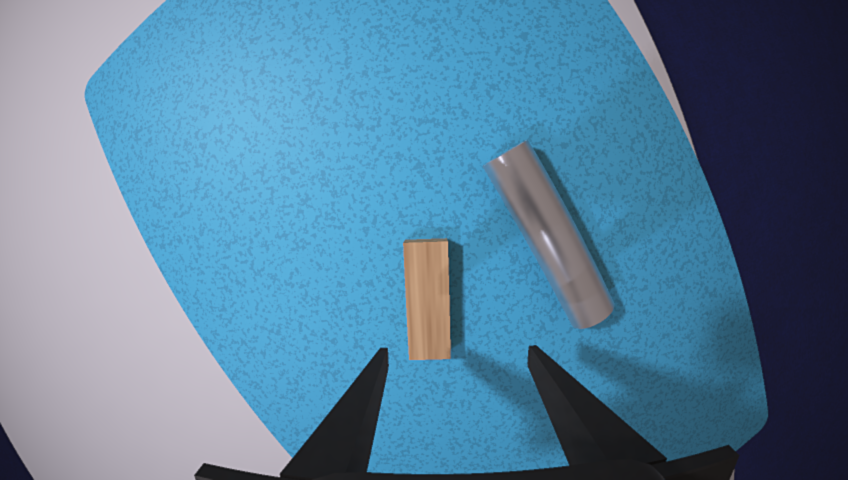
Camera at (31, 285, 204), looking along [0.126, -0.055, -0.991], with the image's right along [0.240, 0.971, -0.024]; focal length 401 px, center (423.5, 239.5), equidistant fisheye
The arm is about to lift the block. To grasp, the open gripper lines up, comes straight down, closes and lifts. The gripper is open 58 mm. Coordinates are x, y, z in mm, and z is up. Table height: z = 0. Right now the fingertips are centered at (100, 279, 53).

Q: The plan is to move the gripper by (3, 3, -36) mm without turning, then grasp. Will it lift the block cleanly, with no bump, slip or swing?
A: No.
